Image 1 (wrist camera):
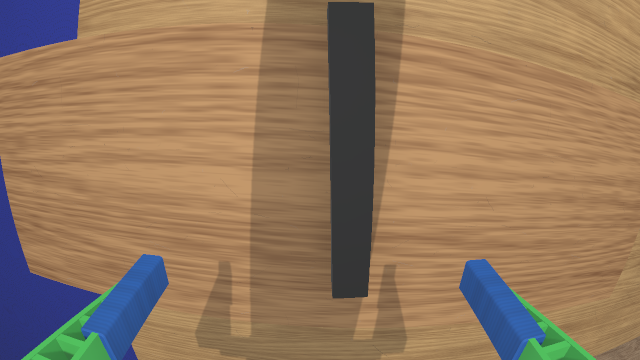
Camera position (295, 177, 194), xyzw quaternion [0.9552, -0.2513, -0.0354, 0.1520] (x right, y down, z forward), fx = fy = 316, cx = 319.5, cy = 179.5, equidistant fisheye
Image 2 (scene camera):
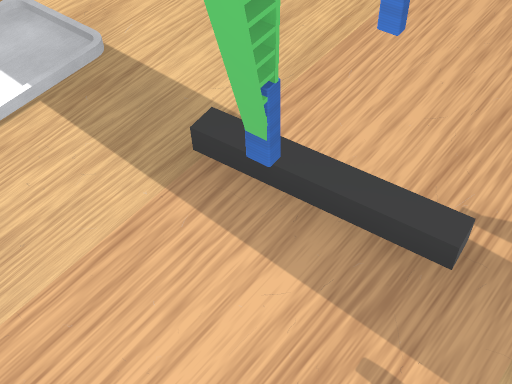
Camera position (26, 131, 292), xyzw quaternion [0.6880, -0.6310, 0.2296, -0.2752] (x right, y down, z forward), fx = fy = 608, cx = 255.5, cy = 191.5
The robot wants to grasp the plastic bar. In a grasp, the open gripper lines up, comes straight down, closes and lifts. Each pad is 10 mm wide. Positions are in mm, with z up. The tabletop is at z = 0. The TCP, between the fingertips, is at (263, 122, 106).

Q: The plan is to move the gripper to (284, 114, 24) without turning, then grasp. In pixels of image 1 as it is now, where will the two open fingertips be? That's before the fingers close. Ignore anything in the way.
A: (260, 186) and (441, 189)

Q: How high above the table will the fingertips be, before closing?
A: 24 mm

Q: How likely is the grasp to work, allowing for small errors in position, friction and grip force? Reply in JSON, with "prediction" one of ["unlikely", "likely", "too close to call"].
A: {"prediction": "unlikely"}
